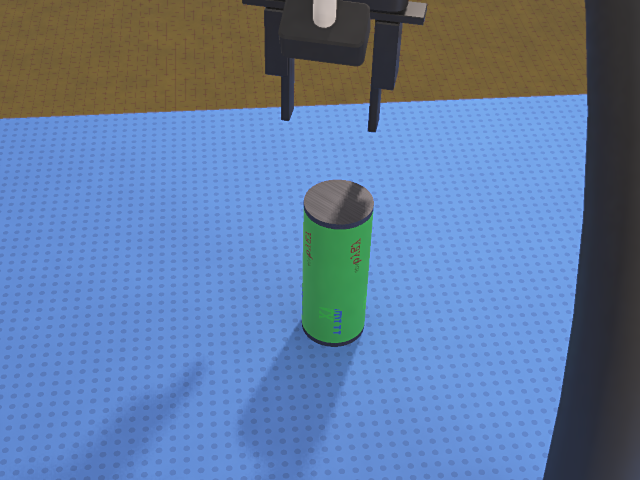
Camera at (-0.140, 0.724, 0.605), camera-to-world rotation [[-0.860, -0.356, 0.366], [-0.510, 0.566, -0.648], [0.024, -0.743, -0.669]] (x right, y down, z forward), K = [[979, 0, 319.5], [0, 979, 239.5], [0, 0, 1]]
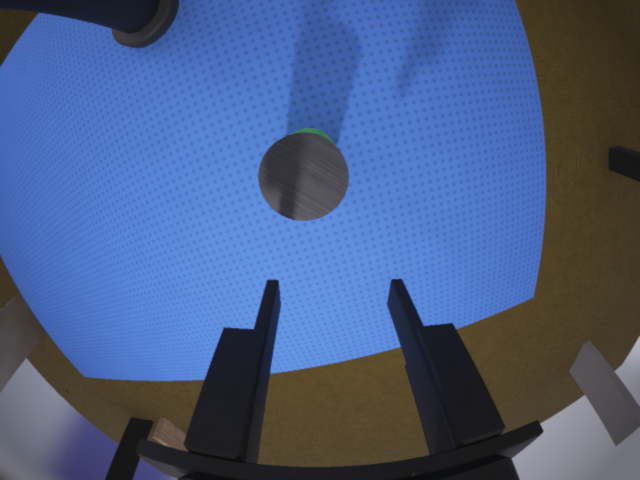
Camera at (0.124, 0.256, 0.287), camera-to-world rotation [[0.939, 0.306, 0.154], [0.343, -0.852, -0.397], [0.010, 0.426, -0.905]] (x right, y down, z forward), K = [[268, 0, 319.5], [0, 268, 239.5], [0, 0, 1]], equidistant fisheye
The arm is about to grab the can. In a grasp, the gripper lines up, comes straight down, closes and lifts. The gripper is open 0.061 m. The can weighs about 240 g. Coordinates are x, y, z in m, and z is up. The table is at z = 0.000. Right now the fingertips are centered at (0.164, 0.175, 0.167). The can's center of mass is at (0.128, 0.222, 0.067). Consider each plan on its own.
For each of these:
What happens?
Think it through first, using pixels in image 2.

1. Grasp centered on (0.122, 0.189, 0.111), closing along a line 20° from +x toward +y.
Open fingertips: (239, 213) and (325, 212)
Their height above the table: 0.111 m
Way in: a finger hits the can at (327, 211).
Answer: A finger hits the can on the way in.

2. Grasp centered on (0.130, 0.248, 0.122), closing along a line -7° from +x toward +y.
Open fingertips: (277, 114) and (366, 159)
Their height above the table: 0.122 m
Way in: clear.
The fingers overlap it by 0.012 m from their tips.
They meet a corner or a slope.
That's too steep for friction to hold.
Answer: It slips out as the fingers close.

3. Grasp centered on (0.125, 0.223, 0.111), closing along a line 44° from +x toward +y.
Open fingertips: (260, 187) and (343, 149)
Their height above the table: 0.111 m
Way in: clear.
The fingers overlap it by 0.023 m from their tips.
Width at the pads: 0.052 m
Once gripped, the pads press on it head-on.
Weight: about 240 g
Center of mass: (307, 161), 0.003 m horizontally from the middle of where it's gripped
The pads can hold that.
Answer: It's held firmly, and lifts cleanly.

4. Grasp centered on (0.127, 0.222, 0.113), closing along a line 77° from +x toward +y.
Open fingertips: (279, 208) and (329, 132)
Their height above the table: 0.113 m
Way in: clear.
The fingers overlap it by 0.021 m from their tips.
Width at the pads: 0.052 m
Once gripped, the pads press on it head-on.
Weight: about 240 g
Center of mass: (307, 161), 0.001 m horizontally from the middle of where it's gripped
The pads can hold that.
Answer: It's held firmly, and lifts cleanly.

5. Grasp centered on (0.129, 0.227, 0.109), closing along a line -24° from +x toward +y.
Open fingertips: (275, 134) and (341, 195)
Their height above the table: 0.109 m
Way in: clear.
The fingers overlap it by 0.025 m from their tips.
Width at the pads: 0.052 m
Once gripped, the pads press on it head-on.
Weight: about 240 g
Center of mass: (307, 161), 0.005 m horizontally from the middle of where it's gripped
The pads can hold that.
Answer: It's held firmly, and lifts cleanly.

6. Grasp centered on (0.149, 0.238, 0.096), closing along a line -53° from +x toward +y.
Open fingertips: (328, 116) and (352, 196)
Their height above the table: 0.096 m
Way in: clear.
The fingers overlap it by 0.038 m from their tips.
They meet a corner or a slope.
That's too steep for friction to hold.
Answer: It slips out of the fingers as they lift.

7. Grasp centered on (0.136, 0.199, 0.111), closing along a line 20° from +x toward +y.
Open fingertips: (262, 206) and (350, 206)
Their height above the table: 0.111 m
Way in: clear.
The fingers overlap it by 0.023 m from their tips.
They meet a corner or a slope.
That's too steep for friction to hold.
Answer: It slips out as the fingers close.

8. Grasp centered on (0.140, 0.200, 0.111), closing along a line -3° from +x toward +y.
Open fingertips: (270, 191) and (351, 223)
Their height above the table: 0.111 m
Way in: a finger hits the can at (267, 187).
Answer: A finger hits the can on the way in.
